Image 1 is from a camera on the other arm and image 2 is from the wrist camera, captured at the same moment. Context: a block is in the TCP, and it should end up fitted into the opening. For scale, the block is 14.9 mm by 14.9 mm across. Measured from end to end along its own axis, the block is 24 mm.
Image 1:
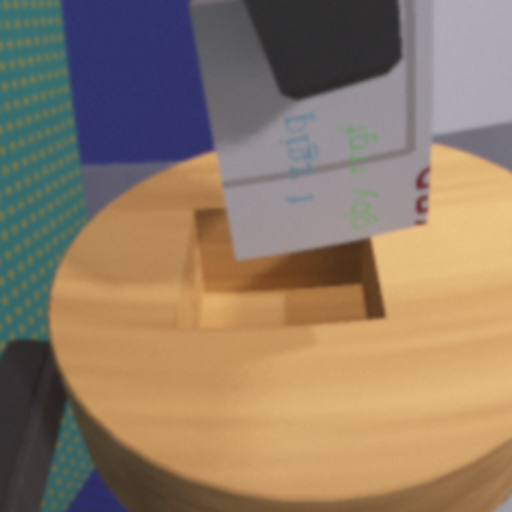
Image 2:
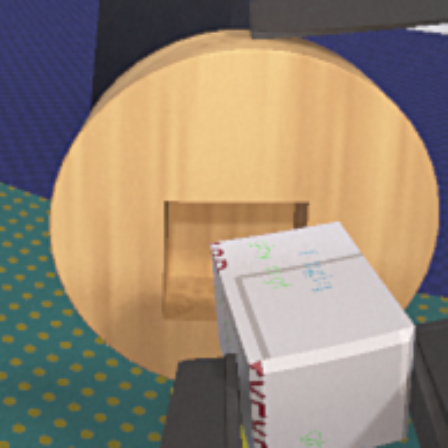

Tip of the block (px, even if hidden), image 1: x=317, y=189
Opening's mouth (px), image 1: x=279, y=260
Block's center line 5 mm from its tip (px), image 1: x=314, y=146
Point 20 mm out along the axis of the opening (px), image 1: x=269, y=87
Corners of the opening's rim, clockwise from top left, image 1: x=193, y=208, x=363, y=199, x=386, y=318, x=172, y=328
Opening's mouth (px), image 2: x=234, y=264
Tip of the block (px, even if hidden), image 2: x=276, y=282
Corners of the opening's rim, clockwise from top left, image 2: x=164, y=201, x=309, y=201, x=299, y=319, x=162, y=319
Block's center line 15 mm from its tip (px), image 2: x=310, y=354
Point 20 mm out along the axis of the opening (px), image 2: x=241, y=344
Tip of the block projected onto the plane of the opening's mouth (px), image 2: x=268, y=240
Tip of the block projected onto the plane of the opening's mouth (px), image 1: x=319, y=286
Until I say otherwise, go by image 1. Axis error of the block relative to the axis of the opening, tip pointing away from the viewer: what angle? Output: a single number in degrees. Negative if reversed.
7.9
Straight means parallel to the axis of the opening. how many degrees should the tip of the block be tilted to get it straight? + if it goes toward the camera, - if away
+7.9°
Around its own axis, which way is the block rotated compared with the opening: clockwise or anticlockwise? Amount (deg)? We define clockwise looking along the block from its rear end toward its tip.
6.2° anticlockwise
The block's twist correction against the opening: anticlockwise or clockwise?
The twist correction is clockwise.
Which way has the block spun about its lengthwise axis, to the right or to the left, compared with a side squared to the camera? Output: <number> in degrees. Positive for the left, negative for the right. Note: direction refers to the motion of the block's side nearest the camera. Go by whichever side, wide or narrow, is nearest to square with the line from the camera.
-6.8
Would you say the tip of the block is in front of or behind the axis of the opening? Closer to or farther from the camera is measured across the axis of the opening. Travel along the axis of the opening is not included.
In front
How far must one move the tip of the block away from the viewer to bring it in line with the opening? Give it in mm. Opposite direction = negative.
4.3
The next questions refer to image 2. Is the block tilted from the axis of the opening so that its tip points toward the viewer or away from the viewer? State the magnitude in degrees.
4.0° toward
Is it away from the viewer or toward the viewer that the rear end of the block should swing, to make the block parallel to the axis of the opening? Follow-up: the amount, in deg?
4.0° toward
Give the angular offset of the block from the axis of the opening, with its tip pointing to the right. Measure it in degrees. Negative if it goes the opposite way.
-7.3
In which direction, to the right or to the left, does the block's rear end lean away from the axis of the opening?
Right
